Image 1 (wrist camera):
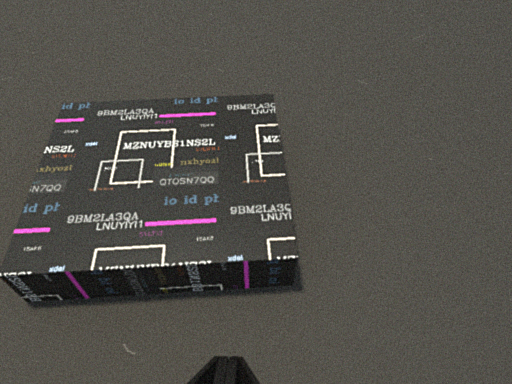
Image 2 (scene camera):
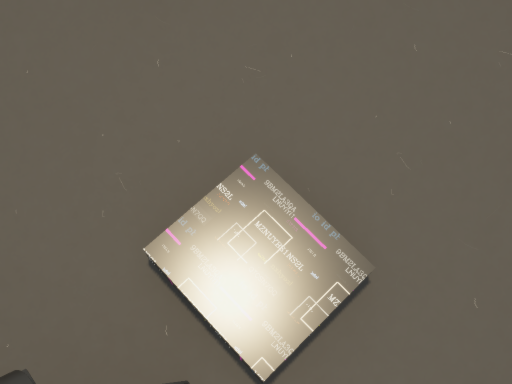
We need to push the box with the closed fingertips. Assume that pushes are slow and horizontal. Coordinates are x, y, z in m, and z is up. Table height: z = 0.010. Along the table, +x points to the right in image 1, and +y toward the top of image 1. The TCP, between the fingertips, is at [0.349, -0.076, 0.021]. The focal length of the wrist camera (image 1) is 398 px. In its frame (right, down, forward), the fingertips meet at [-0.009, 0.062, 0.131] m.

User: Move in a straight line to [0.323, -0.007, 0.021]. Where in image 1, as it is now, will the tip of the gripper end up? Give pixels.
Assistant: [174, 212]

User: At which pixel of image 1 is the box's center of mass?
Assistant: [165, 184]

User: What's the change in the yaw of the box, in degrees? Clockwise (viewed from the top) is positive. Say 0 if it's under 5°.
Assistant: 0
